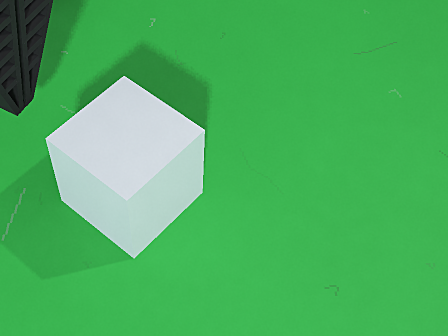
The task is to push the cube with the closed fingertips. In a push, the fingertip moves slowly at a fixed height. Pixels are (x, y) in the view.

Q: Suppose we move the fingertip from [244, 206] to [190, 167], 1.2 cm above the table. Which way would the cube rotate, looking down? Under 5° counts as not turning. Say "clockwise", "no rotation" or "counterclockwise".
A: counterclockwise
